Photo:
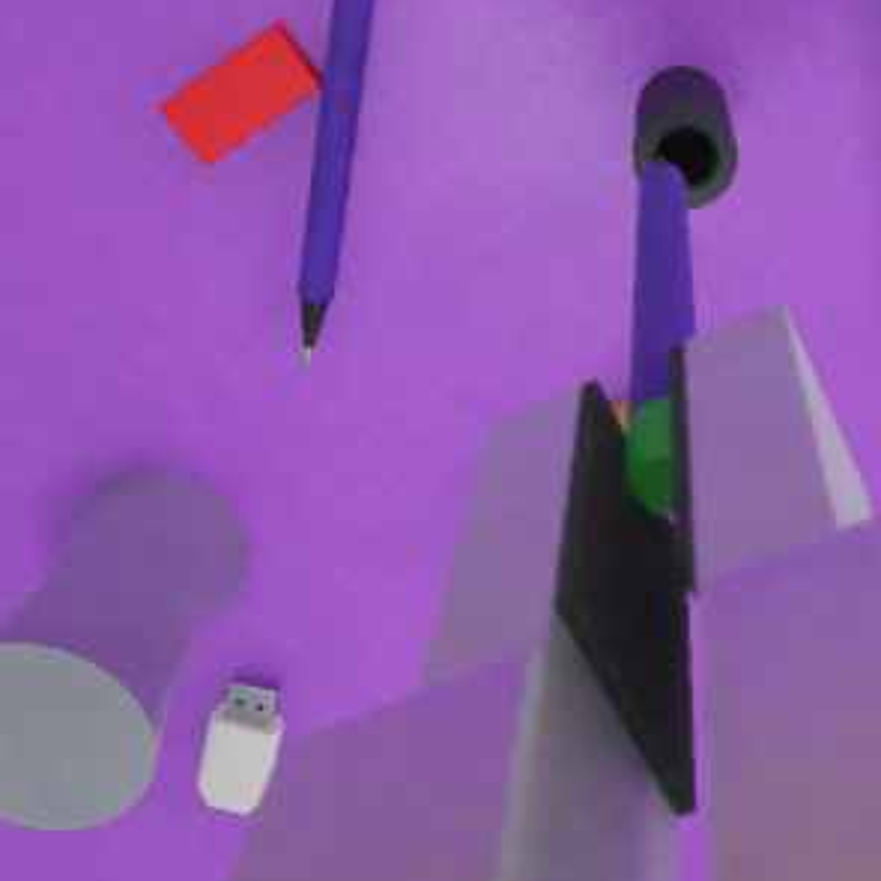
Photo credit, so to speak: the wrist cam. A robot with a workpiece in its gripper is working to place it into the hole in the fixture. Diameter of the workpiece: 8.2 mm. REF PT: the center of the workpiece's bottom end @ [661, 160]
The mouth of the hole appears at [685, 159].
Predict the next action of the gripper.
Shift the workpiece 4.5 mm right and 1.2 mm toward the bottom of the picture. Then slide it straight in.
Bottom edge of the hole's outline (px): [685, 188]
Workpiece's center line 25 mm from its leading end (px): [662, 198]
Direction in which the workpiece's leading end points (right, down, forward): [-0.01, -0.43, 0.90]
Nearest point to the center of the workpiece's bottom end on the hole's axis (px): [686, 167]
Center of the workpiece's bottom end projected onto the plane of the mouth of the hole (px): [661, 153]
